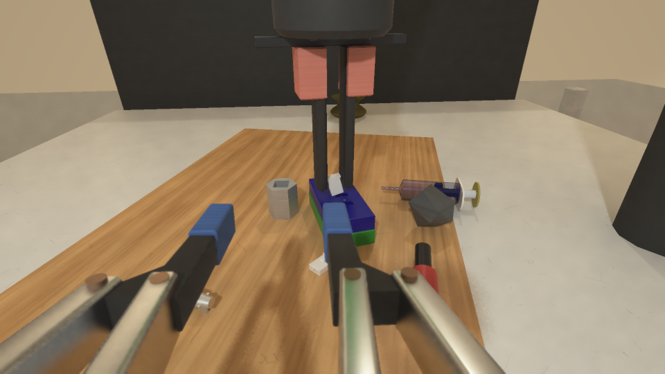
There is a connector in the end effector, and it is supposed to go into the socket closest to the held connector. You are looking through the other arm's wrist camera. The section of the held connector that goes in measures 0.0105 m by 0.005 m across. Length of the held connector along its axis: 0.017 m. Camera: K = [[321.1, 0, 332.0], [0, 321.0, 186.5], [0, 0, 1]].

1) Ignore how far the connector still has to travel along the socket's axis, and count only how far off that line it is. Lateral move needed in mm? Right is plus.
3.5 mm
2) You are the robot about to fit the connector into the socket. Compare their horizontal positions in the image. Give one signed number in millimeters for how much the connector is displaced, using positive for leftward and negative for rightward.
+3.5 mm
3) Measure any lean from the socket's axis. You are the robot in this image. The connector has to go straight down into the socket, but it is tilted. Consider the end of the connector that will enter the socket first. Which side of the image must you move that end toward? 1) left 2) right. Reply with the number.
1
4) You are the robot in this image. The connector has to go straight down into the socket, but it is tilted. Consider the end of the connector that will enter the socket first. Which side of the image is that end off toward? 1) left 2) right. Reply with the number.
2
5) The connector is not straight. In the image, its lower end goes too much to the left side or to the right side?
right
